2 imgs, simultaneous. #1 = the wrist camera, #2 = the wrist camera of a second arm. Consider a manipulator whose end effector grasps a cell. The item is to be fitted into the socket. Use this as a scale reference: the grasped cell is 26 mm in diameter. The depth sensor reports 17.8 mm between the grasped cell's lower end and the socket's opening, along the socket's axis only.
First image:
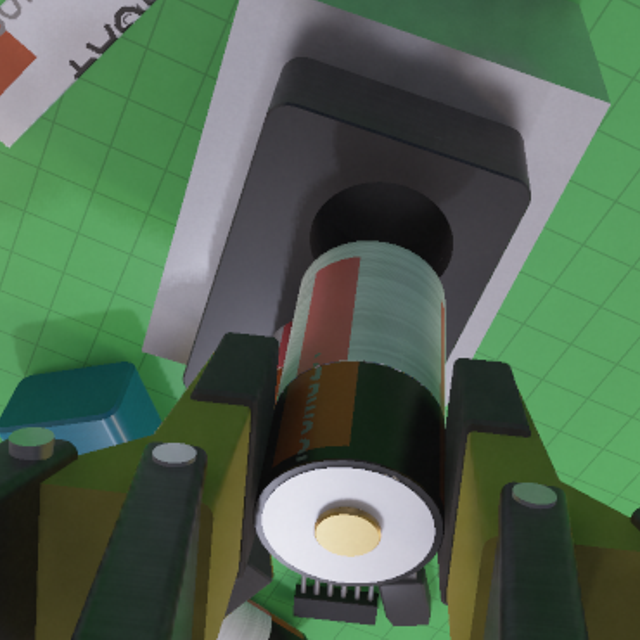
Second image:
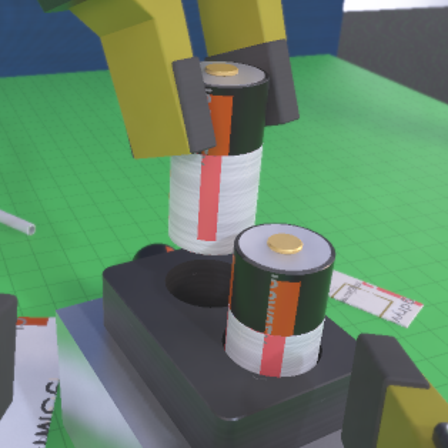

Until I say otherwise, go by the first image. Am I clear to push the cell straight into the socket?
Yes. It's lined up and straight, so guide it straight in.
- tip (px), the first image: [372, 299]
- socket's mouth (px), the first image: [381, 243]
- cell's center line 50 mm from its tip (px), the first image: [347, 528]
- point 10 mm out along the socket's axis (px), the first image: [377, 274]
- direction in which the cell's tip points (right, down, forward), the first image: [0.08, -0.54, 0.84]
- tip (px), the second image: [210, 234]
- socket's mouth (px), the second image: [208, 282]
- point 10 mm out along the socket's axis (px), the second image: [210, 255]
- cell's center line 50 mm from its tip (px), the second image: [221, 72]
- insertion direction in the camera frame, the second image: [-0.04, 0.88, 0.48]
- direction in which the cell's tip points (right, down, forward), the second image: [-0.04, 0.88, 0.48]
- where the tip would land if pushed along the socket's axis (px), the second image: [207, 282]
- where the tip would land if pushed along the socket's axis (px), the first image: [378, 243]
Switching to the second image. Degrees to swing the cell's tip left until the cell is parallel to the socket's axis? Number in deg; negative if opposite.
0
